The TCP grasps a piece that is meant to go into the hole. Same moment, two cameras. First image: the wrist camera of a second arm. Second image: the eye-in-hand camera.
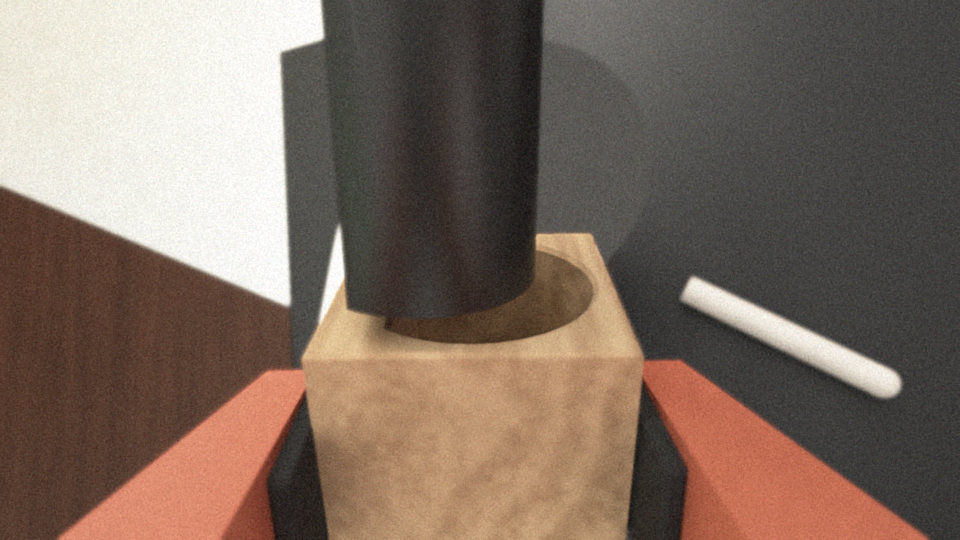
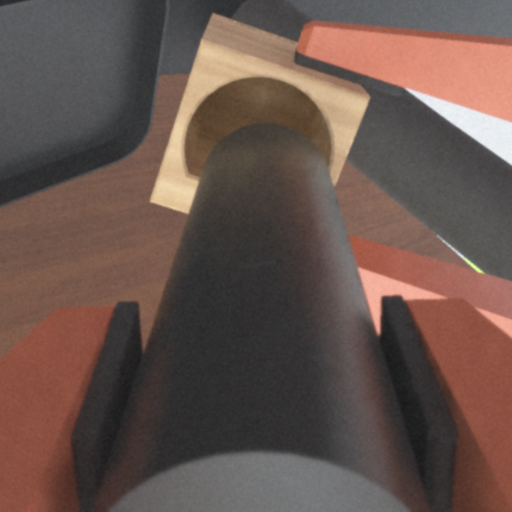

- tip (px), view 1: (425, 271)
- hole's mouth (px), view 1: (474, 281)
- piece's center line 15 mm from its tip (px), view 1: (420, 114)
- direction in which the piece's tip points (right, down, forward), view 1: [0.00, 0.93, 0.37]
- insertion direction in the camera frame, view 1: [0.02, 0.91, 0.40]
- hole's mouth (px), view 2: (257, 150)
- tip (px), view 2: (265, 187)
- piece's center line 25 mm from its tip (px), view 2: (265, 241)
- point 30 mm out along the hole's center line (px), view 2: (262, 213)
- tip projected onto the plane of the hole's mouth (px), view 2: (265, 182)
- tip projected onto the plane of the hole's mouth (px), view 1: (427, 295)

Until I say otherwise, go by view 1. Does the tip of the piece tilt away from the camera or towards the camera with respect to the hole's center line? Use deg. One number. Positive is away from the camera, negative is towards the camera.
-2

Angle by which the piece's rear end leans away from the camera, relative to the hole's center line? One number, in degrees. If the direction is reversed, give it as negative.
2

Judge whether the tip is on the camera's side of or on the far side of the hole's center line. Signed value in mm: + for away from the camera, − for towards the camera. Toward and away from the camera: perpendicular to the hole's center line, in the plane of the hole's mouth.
-2.6

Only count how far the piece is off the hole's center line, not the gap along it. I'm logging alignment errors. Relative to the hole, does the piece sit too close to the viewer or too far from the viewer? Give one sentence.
It sits too close to the viewer.
